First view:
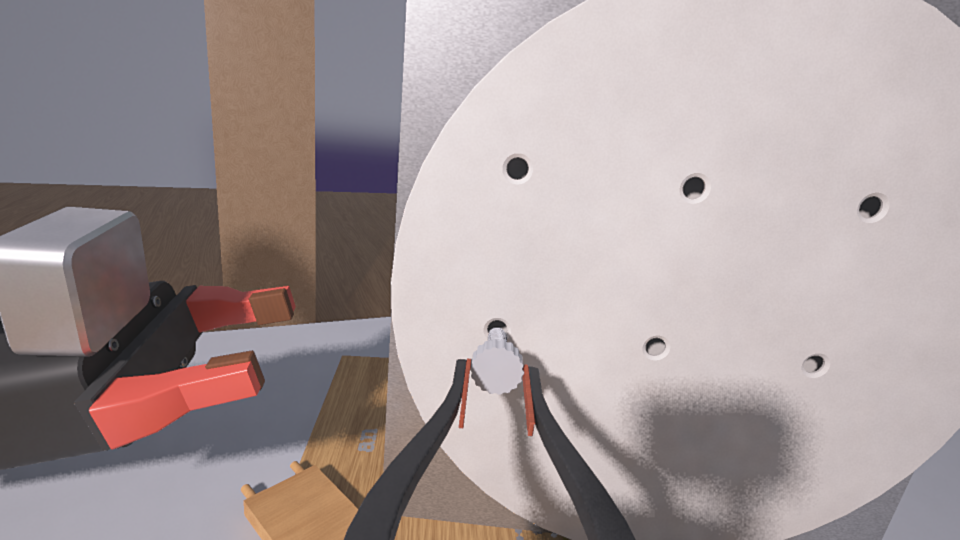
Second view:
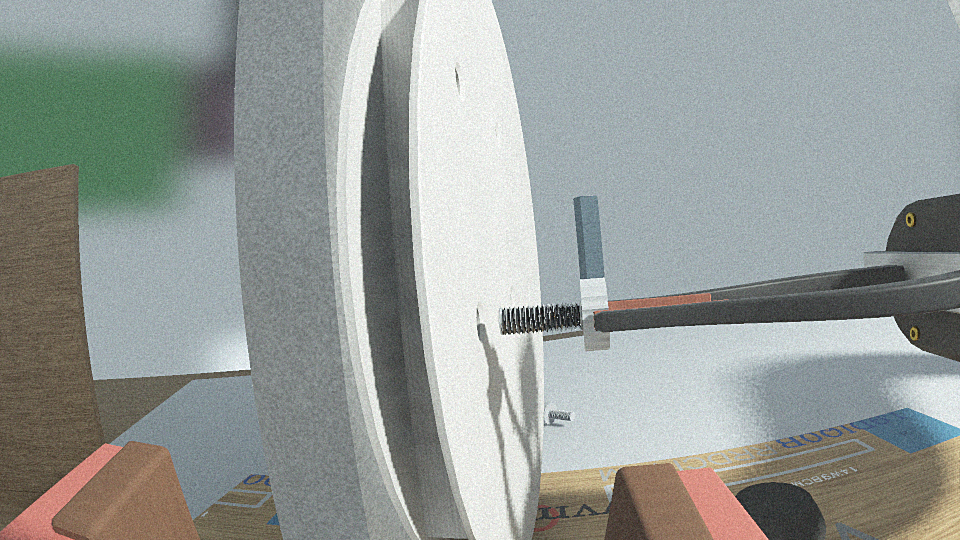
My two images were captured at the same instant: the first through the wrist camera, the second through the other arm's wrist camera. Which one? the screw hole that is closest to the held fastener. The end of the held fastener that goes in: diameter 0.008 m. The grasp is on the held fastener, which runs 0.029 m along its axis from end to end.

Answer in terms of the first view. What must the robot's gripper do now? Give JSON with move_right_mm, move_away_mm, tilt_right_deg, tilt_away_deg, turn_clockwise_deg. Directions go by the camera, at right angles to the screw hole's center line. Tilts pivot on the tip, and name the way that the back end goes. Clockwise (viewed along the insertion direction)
{"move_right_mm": 0.0, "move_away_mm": 0.0, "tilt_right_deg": 0, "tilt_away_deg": 0, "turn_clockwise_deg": 0}
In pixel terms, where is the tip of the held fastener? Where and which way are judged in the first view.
[497, 336]
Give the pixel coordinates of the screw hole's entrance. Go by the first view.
[497, 330]
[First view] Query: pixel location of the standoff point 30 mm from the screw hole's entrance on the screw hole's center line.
[497, 365]
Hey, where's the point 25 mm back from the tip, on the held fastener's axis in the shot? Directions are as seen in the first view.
[497, 366]
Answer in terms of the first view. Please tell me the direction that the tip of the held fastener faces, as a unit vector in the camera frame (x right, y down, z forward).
[0.04, -0.31, 0.95]
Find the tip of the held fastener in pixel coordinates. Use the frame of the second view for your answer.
[500, 321]
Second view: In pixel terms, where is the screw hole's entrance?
[480, 322]
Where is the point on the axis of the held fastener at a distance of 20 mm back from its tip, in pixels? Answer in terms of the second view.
[574, 316]
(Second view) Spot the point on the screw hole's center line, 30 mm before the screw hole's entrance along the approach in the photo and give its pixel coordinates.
[591, 314]
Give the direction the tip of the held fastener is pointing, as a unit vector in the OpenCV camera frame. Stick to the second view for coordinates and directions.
[-0.98, 0.08, 0.19]
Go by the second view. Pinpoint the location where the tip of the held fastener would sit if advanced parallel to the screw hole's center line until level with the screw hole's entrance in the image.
[480, 322]
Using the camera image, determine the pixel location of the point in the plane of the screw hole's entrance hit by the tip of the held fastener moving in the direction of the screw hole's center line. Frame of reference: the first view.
[497, 330]
